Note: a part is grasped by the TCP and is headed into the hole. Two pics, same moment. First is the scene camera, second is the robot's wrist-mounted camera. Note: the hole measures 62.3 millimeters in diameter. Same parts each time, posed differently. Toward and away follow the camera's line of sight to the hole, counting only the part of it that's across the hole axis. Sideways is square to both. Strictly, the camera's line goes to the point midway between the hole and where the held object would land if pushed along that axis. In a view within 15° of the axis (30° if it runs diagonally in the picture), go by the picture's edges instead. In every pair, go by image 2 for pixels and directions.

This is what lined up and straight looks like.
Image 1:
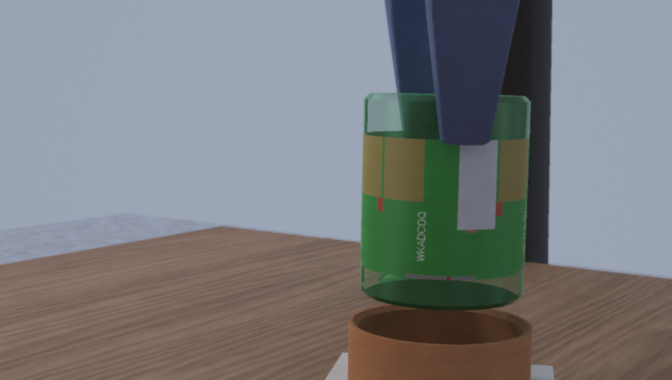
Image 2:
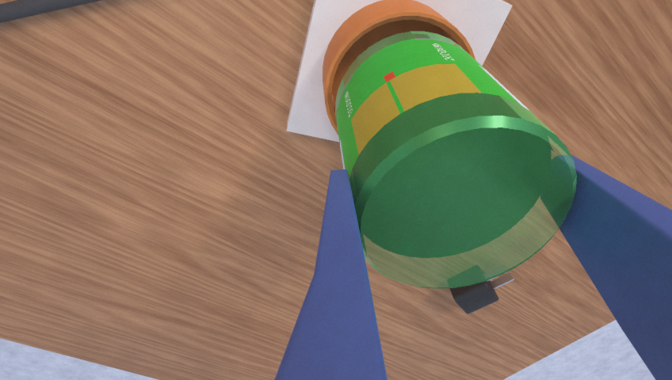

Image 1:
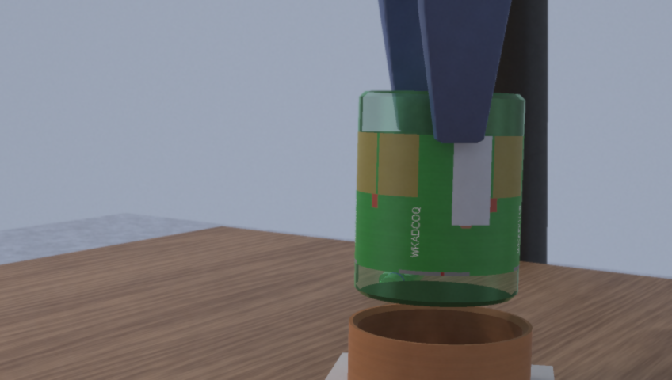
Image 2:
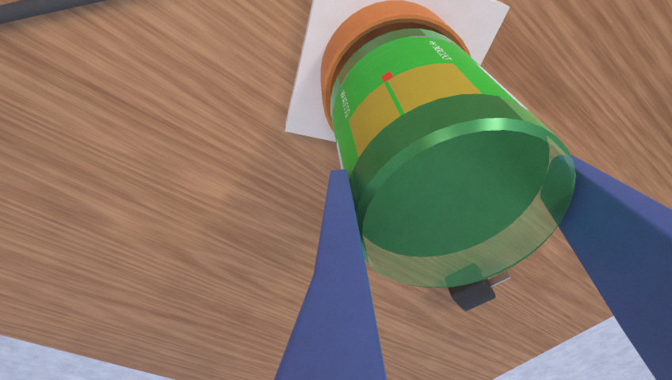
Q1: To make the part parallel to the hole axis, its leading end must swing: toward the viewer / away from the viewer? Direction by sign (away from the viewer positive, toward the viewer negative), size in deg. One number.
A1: 1
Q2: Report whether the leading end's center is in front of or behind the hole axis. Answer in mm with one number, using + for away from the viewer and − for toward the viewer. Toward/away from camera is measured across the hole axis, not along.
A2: -2.7
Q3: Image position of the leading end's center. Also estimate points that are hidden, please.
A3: (401, 102)

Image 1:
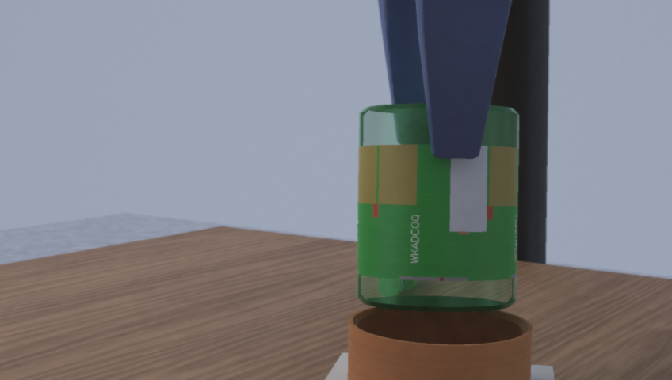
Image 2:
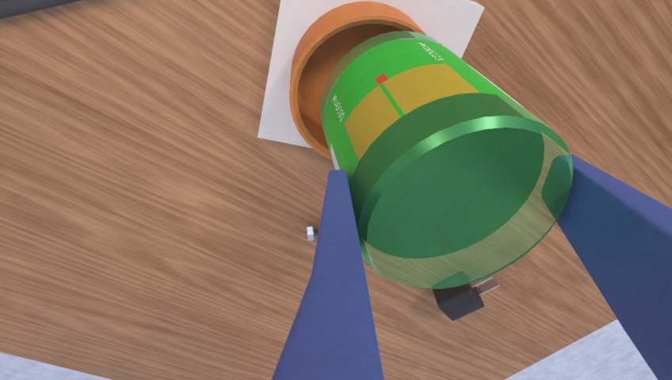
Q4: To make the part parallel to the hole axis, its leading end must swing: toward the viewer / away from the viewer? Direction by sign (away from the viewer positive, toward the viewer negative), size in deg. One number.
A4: 3
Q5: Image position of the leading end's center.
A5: (390, 104)

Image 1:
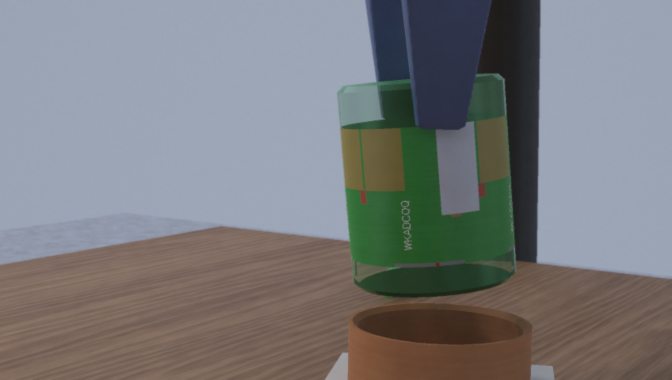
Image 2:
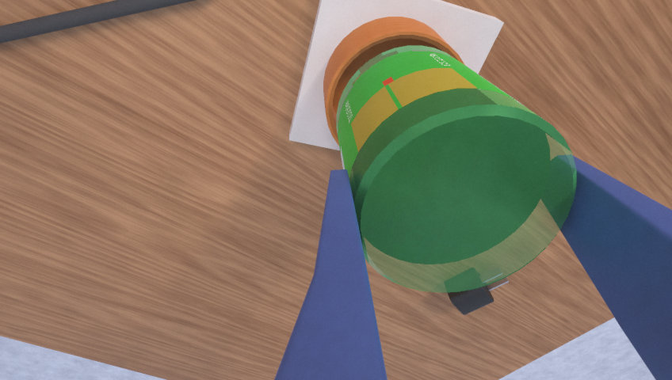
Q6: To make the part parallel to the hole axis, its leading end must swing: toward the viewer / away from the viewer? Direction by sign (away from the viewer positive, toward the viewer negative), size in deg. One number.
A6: -5
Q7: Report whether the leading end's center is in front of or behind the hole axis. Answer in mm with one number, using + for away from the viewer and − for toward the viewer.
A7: -2.5
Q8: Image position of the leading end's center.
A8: (405, 117)

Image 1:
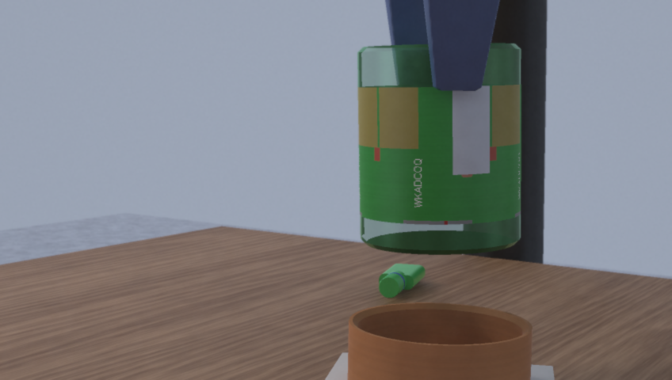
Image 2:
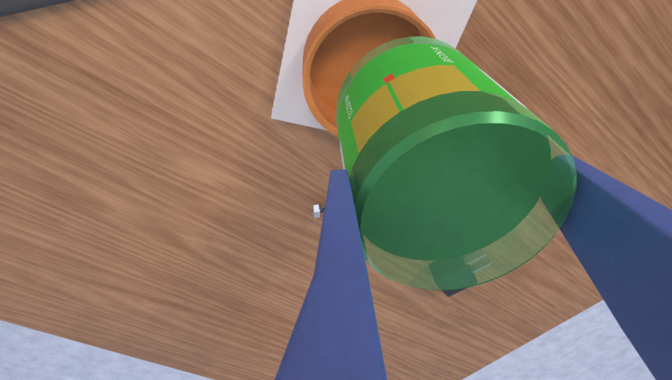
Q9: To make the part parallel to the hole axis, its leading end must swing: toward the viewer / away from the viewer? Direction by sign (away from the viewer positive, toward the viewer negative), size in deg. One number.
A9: -2
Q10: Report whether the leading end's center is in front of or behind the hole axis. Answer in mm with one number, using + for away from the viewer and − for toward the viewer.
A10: 5.5
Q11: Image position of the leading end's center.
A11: (406, 109)
